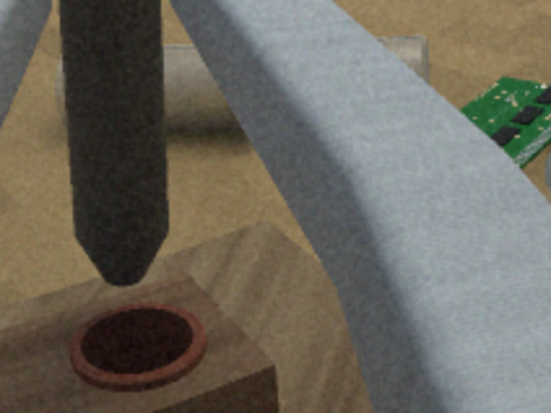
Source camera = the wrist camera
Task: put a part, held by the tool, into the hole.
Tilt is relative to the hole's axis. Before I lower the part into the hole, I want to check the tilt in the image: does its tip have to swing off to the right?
Yes

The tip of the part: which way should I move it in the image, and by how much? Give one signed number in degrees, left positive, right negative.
-5°

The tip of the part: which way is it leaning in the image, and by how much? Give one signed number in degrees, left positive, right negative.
5°

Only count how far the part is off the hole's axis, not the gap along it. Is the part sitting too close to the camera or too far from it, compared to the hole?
Too far

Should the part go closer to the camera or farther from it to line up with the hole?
Closer

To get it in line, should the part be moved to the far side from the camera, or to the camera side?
To the camera side, 7 mm.
